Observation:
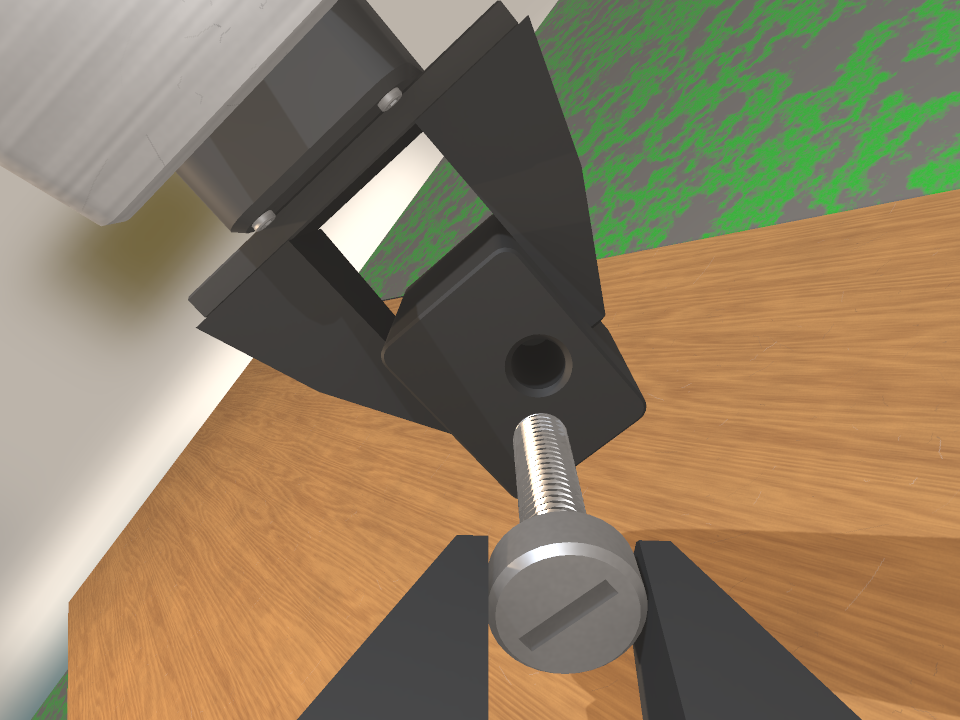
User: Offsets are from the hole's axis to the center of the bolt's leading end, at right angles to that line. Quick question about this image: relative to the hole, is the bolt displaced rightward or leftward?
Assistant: It's displaced leftward.
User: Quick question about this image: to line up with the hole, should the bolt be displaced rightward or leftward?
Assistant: It should be displaced rightward.
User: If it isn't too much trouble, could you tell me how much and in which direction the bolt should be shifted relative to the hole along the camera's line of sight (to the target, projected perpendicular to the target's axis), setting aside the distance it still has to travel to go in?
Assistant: 7 mm toward the camera
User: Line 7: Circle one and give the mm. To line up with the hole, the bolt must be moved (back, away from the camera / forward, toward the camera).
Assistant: Forward, toward the camera, 7 mm
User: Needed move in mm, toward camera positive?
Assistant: 7 mm
